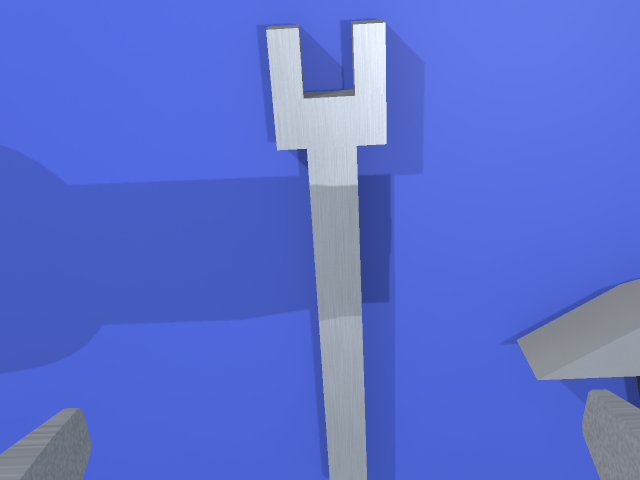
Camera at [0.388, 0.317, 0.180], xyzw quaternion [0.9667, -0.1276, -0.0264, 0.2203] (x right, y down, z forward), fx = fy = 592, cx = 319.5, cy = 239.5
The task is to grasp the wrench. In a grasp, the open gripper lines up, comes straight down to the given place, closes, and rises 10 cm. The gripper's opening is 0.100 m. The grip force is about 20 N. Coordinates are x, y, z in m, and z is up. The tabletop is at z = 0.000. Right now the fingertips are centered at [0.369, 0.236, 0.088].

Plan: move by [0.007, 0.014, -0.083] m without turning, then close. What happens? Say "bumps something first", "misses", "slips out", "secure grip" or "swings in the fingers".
secure grip
